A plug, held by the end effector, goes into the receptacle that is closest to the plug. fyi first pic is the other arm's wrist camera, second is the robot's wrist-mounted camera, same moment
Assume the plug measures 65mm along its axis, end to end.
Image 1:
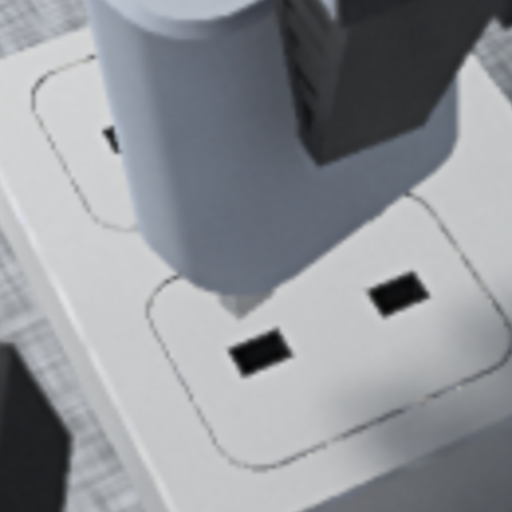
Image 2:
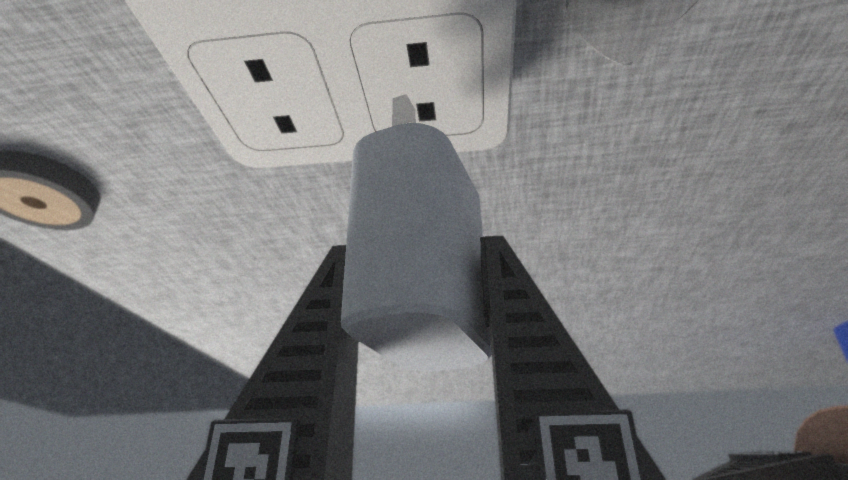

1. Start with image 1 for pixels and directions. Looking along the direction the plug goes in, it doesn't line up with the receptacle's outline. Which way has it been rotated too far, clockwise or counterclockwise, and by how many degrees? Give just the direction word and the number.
counterclockwise 16

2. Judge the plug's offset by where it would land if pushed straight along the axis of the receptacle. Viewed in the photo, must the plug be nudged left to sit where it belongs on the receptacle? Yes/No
No

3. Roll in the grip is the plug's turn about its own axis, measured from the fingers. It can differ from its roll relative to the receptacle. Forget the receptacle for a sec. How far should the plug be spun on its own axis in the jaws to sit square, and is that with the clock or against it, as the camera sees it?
16 degrees with the clock

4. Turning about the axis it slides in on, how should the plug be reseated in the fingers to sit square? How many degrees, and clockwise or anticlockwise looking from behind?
16 degrees clockwise

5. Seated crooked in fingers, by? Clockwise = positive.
-16°
